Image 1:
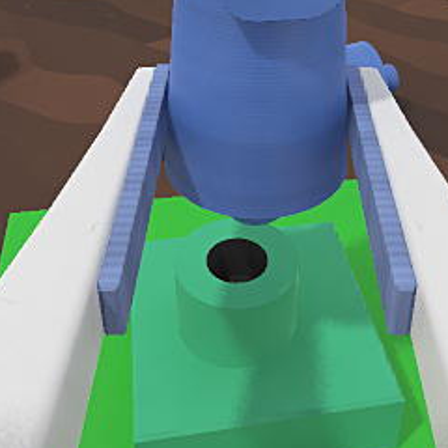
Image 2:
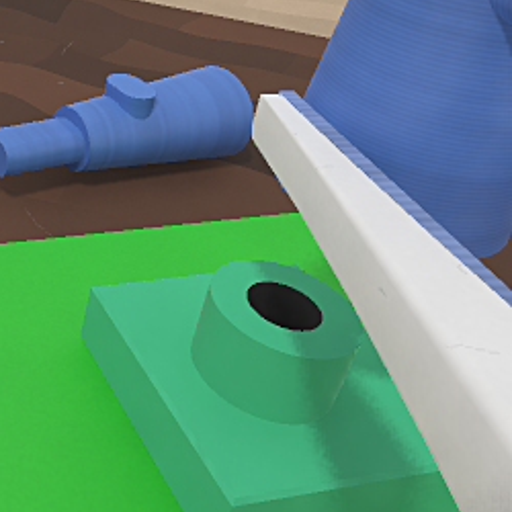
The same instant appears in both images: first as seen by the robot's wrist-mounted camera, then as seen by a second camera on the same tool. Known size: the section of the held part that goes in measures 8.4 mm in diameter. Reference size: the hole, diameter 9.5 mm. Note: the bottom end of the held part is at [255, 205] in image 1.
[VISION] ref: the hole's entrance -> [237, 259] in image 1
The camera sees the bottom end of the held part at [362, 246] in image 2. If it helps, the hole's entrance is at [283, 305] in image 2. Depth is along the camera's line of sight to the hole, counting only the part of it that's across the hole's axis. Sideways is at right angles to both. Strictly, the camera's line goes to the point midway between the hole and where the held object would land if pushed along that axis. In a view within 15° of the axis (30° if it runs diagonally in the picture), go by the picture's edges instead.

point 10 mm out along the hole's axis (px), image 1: [237, 208]

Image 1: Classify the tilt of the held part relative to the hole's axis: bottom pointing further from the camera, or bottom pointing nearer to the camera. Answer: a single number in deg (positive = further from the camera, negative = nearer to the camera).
0.0

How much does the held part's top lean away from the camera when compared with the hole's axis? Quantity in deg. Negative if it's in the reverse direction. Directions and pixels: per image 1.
0.0
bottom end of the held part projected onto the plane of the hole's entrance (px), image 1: [253, 288]
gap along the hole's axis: 15 mm
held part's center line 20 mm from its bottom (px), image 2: [421, 105]
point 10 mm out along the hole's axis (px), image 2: [304, 249]

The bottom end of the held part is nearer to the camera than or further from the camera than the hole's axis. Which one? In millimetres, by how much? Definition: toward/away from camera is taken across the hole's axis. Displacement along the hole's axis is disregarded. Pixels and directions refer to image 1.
6 mm nearer

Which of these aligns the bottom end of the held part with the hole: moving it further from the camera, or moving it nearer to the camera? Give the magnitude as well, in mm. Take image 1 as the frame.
6 mm further

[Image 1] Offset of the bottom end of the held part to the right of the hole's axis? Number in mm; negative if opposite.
2

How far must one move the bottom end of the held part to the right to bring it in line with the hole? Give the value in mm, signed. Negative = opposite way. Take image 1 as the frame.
-2
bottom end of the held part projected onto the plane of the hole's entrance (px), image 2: [324, 336]
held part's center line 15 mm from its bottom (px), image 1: [257, 111]

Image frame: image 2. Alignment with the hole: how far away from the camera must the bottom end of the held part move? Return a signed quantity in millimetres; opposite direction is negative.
3
